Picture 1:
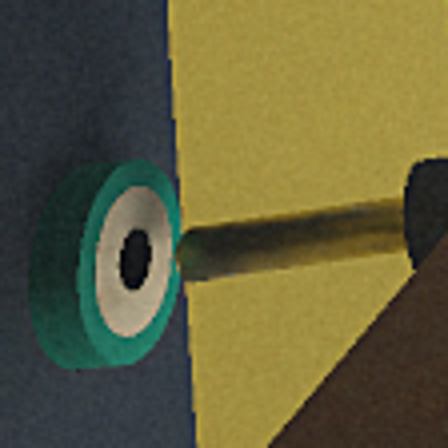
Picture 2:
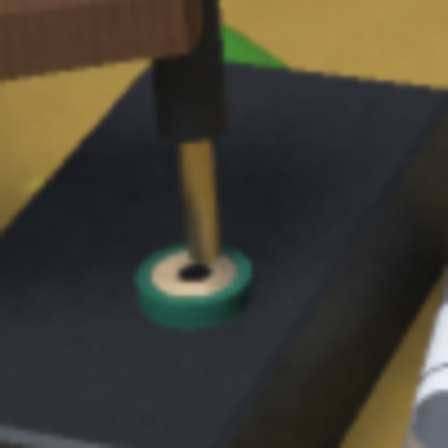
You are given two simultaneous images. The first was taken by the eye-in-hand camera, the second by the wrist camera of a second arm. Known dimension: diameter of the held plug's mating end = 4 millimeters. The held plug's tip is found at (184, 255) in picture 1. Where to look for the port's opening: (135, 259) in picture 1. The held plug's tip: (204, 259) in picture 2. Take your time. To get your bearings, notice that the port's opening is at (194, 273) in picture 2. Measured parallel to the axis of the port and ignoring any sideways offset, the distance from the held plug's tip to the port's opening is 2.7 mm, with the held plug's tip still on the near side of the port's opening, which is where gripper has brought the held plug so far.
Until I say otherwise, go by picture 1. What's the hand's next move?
Swing the held plug's tail end 3 deg down in the image and 2 deg away from the camera, pivoting on its leading end. Shift the held plug 1.9 mm toward the camera. Then guide it straight in.
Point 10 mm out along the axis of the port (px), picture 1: (272, 247)
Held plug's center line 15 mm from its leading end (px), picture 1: (383, 226)
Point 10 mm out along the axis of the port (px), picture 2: (187, 204)
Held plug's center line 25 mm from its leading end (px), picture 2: (188, 74)
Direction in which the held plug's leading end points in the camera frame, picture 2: [0.07, 0.92, 0.38]
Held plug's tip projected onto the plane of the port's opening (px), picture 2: (206, 278)
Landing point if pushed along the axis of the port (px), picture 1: (148, 259)
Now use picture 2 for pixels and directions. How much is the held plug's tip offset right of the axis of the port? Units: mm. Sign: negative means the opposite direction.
1.4
